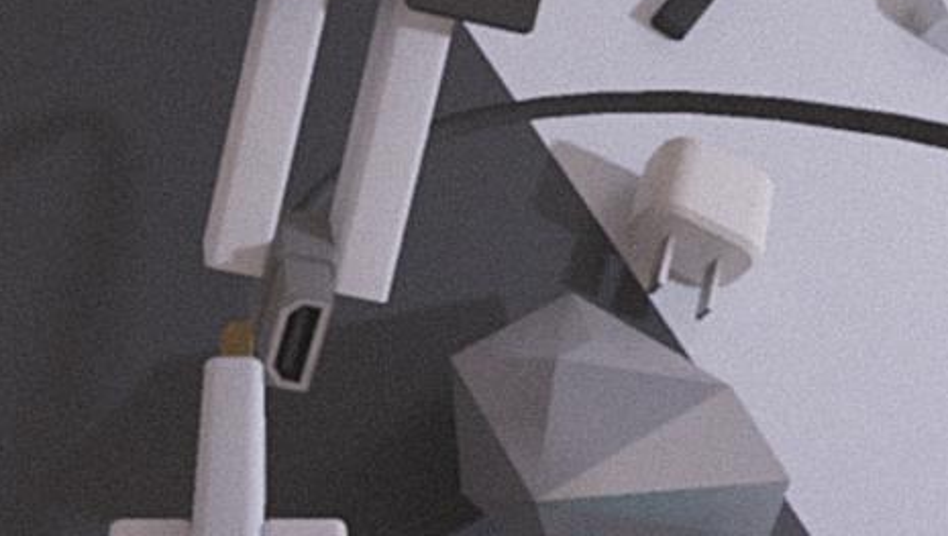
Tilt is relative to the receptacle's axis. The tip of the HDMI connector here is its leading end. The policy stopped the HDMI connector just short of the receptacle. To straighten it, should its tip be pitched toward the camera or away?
Its tip should be pitched away from the camera.
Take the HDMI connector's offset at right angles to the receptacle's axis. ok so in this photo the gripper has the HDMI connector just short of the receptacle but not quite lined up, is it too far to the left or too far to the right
too far to the left
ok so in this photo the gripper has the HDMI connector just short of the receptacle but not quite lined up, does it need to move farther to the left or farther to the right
farther to the right
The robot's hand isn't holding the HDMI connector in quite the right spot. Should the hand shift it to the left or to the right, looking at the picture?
It should shift it to the right.
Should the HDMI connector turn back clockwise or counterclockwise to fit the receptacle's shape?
clockwise
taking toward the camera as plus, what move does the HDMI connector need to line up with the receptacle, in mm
-4.4 mm
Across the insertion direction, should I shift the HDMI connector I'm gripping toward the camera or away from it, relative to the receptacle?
I should shift it away from the camera.
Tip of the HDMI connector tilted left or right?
Right
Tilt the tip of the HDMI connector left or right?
Left
